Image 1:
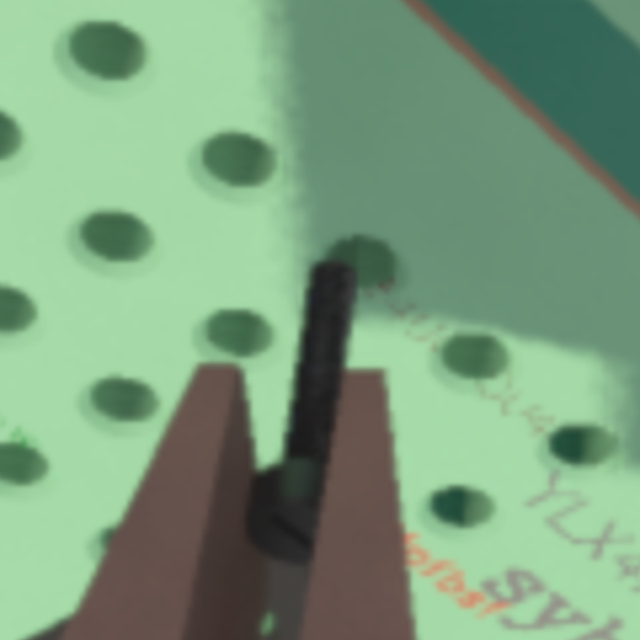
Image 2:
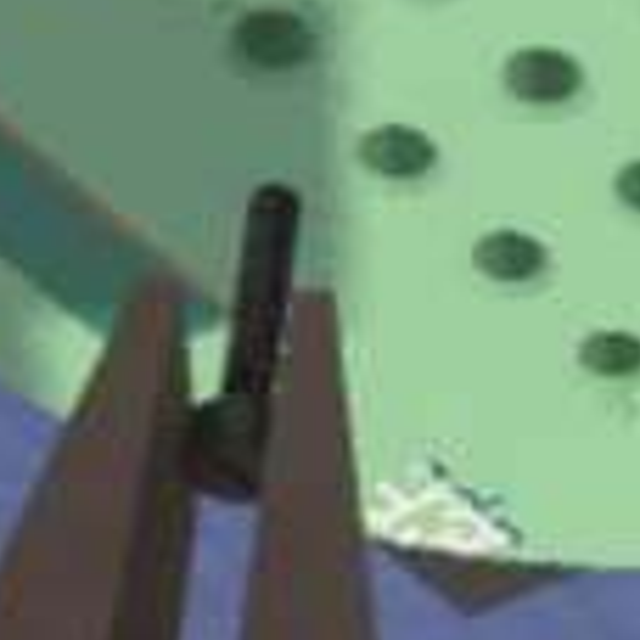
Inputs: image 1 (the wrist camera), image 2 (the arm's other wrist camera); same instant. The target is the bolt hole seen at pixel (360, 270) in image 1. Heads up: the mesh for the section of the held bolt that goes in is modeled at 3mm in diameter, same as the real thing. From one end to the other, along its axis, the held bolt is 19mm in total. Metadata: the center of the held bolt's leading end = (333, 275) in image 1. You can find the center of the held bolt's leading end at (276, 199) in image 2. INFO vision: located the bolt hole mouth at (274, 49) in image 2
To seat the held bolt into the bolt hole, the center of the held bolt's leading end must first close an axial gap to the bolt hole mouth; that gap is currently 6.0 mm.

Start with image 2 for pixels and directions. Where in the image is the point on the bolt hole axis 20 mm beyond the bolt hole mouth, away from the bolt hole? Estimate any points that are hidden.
(232, 320)

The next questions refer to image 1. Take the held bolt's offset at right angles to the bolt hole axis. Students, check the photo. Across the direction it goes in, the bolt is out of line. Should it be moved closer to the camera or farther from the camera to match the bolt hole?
Farther

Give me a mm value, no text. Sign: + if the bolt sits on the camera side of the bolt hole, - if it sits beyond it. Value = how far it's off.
5

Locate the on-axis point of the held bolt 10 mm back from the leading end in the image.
(315, 404)

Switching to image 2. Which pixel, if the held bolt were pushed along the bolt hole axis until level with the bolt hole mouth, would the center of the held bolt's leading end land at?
(287, 123)

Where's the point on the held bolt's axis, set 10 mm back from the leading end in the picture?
(255, 335)

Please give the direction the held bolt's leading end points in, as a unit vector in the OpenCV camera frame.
[0.03, -0.77, 0.64]

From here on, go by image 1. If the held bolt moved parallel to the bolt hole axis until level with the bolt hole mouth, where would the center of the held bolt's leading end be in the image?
(344, 202)

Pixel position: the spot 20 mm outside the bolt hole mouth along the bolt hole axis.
(324, 525)

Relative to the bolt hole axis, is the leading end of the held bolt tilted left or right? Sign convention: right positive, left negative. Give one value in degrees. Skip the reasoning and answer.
0
